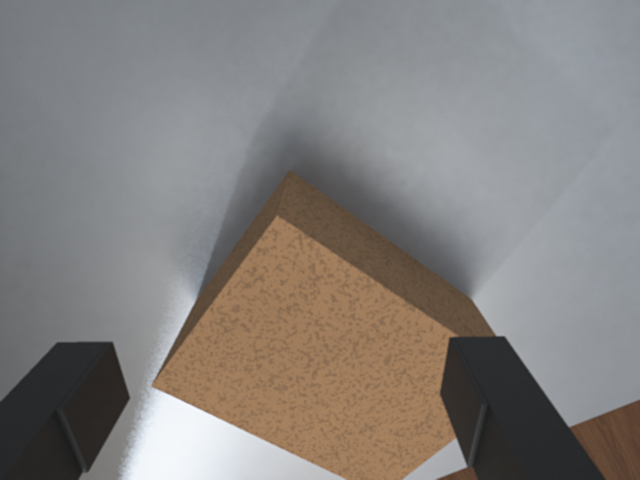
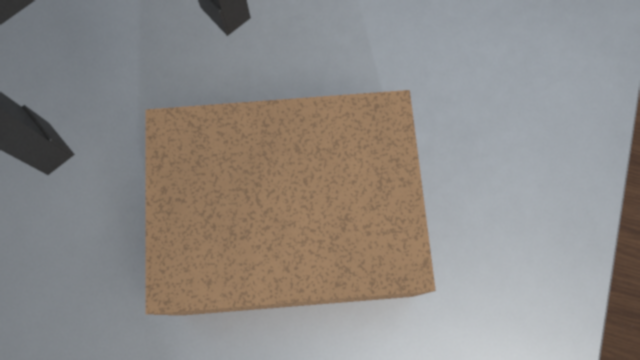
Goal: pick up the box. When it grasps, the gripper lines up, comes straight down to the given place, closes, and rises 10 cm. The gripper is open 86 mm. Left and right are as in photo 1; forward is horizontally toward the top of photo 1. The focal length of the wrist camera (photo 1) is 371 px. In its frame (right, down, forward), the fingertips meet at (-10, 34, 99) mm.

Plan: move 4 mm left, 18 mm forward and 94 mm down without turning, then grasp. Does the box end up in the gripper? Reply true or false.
false
